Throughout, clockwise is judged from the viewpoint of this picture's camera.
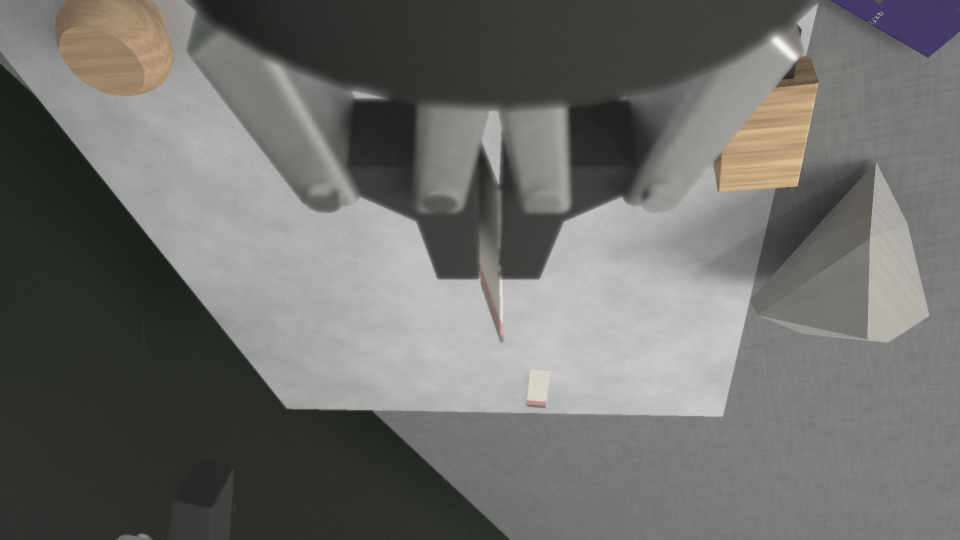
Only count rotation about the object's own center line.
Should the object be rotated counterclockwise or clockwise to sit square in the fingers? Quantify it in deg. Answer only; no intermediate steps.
Clockwise, 17°

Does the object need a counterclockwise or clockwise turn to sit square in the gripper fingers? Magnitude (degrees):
Clockwise, 17°
